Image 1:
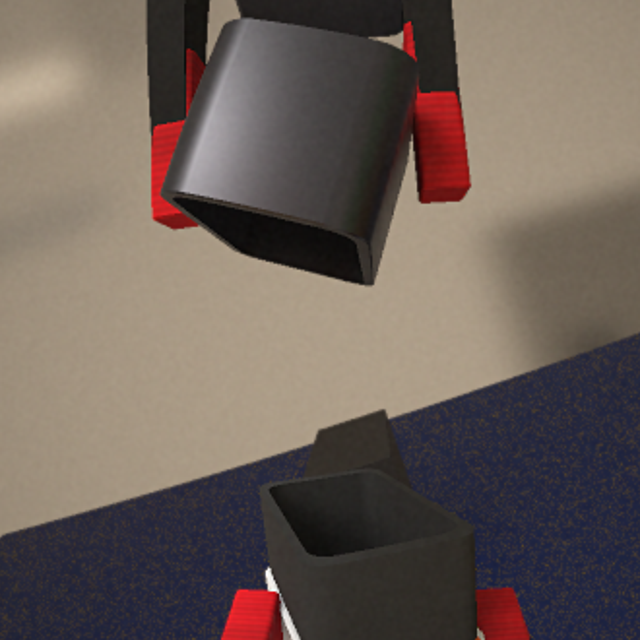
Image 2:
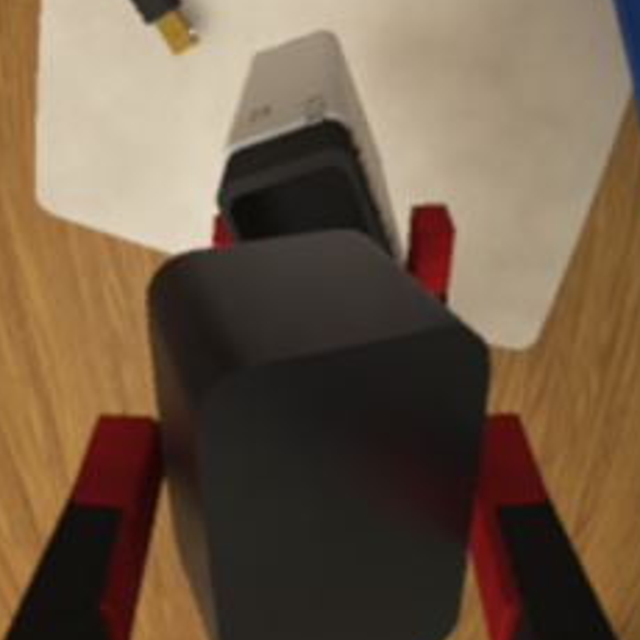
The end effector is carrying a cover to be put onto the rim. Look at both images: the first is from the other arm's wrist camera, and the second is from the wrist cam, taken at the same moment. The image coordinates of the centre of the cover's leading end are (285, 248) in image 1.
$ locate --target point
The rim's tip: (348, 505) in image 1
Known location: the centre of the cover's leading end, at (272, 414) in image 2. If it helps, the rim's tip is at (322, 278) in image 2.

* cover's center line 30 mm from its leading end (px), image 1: (327, 111)
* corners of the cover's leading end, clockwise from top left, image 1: (144, 186), (369, 237), (374, 289), (238, 255)
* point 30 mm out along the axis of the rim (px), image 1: (334, 350)
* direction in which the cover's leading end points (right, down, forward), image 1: [-0.26, 0.97, 0.01]
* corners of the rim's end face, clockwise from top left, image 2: (208, 189), (346, 142), (424, 355), (301, 393)
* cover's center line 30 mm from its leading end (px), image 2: (346, 540)
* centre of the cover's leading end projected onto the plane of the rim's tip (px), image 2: (281, 265)
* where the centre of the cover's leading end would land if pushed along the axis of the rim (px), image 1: (308, 503)
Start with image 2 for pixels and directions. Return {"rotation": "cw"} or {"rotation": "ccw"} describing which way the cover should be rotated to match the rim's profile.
{"rotation": "ccw"}
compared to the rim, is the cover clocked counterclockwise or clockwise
clockwise
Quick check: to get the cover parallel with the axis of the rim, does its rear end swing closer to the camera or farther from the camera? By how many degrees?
farther, 3°
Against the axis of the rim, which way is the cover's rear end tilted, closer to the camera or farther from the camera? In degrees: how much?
closer, 3°
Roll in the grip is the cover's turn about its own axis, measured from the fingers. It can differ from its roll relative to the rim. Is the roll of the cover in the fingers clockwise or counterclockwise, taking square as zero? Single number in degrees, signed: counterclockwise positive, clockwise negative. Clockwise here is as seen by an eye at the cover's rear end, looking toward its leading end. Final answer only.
1
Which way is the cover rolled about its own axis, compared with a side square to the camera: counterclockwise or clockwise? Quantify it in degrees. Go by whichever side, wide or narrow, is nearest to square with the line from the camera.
clockwise, 22°
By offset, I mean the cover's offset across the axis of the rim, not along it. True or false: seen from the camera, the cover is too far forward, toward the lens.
True
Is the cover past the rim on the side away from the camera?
No
